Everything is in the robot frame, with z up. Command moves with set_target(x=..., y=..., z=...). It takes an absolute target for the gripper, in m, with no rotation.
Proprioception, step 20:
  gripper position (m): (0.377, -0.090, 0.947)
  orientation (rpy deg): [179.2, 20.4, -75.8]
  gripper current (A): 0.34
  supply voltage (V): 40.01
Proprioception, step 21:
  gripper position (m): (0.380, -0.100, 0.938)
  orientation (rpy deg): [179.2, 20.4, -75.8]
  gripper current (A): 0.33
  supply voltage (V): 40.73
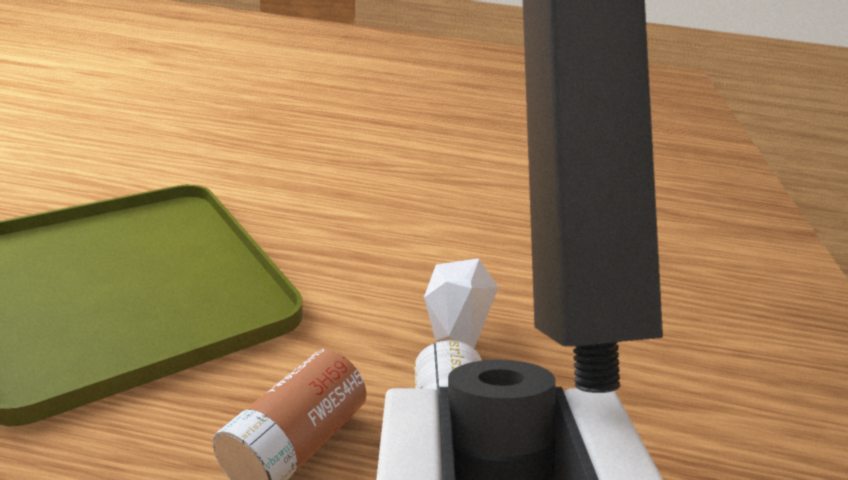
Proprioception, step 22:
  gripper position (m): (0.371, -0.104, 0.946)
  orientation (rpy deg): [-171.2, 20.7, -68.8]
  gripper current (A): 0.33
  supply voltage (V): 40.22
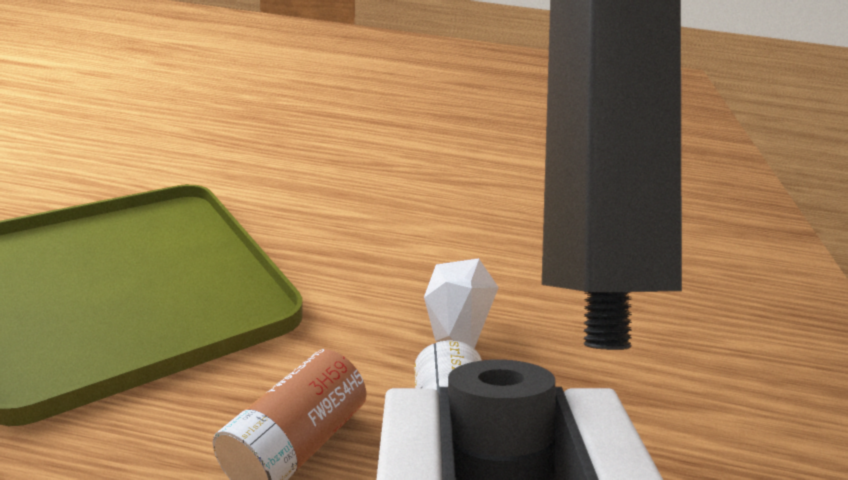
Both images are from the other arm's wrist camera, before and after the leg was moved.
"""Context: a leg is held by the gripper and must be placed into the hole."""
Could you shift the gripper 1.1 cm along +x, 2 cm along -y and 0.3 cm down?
set_target(x=0.382, y=-0.124, z=0.943)
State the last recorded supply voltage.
40.22 V
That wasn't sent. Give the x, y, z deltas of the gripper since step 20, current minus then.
(-0.006, -0.014, -0.001)
